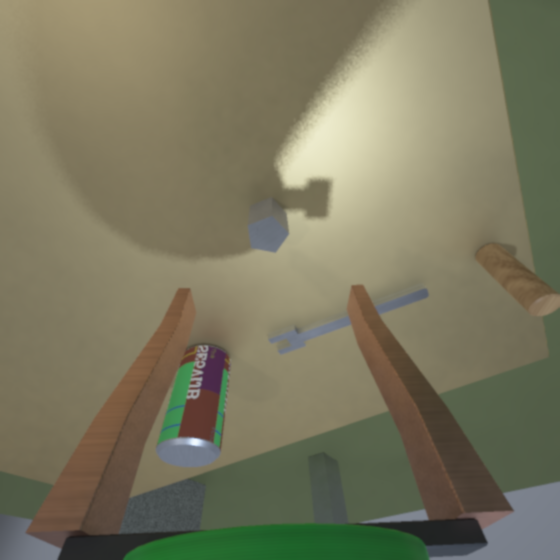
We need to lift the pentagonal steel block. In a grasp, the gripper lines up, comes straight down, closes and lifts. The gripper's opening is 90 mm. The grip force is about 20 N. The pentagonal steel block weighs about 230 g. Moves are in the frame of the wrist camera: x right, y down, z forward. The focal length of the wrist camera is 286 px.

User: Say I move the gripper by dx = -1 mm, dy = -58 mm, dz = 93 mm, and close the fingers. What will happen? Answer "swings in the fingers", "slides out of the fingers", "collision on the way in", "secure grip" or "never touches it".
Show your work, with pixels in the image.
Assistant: Open fingertips: (223, 228) and (323, 227)
Their height above the table: 12 mm
Way in: clear.
The fingers overlap it by 25 mm from their tips.
Width at the pads: 32 mm
Once gripped, the pads press on it head-on.
Weight: about 230 g
Center of mass: (267, 224), 7 mm horizontally from the middle of where it's gripped
The pads can hold that.
Answer: secure grip
